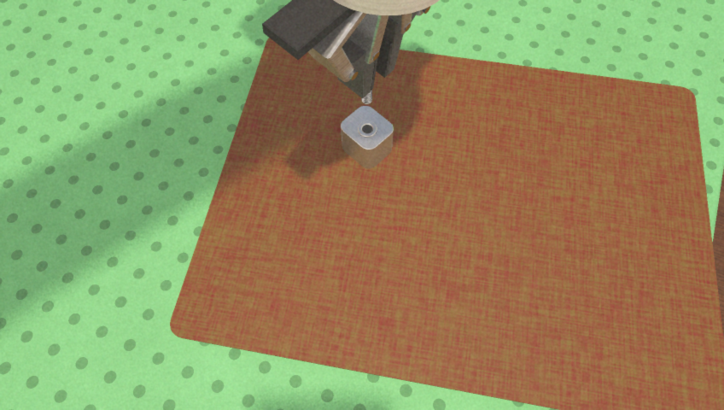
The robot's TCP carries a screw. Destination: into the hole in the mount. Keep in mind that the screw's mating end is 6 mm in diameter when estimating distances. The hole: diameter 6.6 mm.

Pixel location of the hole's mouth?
(367, 128)
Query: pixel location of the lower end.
(366, 100)
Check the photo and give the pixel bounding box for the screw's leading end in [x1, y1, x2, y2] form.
[361, 96, 371, 104]
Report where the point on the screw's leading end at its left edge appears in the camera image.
(361, 100)
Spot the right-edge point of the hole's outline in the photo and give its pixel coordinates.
(372, 128)
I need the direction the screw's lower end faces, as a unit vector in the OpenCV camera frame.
[0.01, 0.45, 0.89]
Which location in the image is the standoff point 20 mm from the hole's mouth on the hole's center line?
(367, 108)
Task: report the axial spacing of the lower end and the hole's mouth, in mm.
27 mm
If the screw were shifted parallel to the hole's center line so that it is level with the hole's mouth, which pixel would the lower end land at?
(366, 127)
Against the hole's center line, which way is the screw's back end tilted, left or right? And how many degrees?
Can't tell exactly from this view: somewhere between 29° left and 10° right. I'd look again from closer, or from another side.
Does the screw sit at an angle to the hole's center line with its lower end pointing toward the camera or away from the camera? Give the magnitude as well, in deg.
Hard to tell from this view: probably between 18° toward and 23° away. A closer look or another angle would help.
